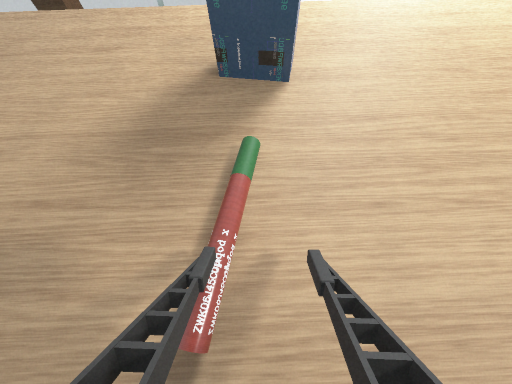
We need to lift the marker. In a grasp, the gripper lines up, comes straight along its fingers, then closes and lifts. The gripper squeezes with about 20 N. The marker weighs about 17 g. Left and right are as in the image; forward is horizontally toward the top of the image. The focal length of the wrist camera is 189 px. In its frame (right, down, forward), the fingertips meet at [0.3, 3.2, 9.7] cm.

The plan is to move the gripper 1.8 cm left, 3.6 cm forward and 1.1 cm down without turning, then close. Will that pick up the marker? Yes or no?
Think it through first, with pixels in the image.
Open fingertips: [198, 203] and [267, 204]
Their height above the table: 1.2 cm
Way in: clear.
The fingers overlap it by 1.0 cm from their tips.
Width at the pads: 1.5 cm
Once gripped, the pads press on it about 15° from head-on.
Weight: about 17 g
Center of mass: [230, 215]
The pads can hold that.
Answer: Yes
